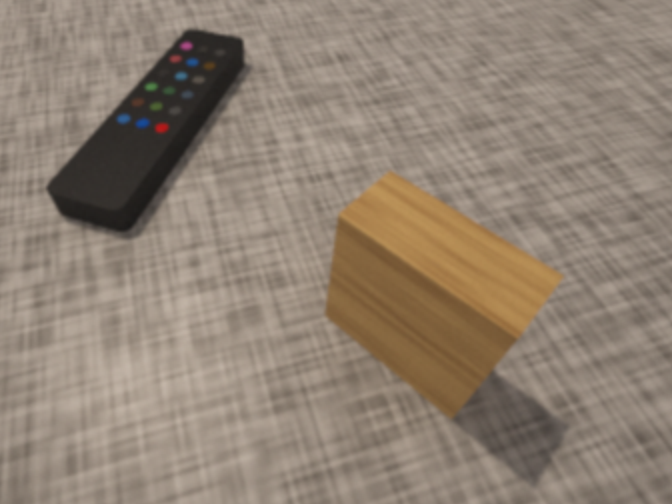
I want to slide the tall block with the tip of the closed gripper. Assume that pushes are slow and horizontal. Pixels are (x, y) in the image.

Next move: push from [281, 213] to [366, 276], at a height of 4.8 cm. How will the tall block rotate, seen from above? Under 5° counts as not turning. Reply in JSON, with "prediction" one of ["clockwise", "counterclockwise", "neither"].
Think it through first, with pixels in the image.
In the image, it goes mostly right.
The center of mass is at [421, 299]. Projected to the push's height, it's at [429, 281].
The push's line passes below the center of mass.
Pushing right, below the center of mass, turns it counterclockwise.
Answer: {"prediction": "counterclockwise"}
